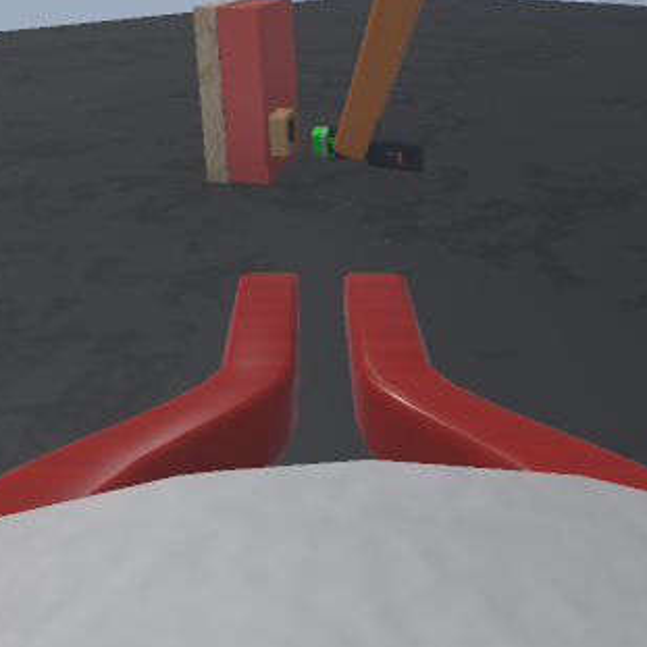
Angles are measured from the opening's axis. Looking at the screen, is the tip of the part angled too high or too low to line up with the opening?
Too high
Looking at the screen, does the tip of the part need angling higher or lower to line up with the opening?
Lower
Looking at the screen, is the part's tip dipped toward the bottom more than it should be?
No
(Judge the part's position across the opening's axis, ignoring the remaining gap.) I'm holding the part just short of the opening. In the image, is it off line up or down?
down
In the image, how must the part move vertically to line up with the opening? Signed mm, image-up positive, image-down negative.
+3 mm
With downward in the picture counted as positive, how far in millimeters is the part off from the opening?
+3 mm
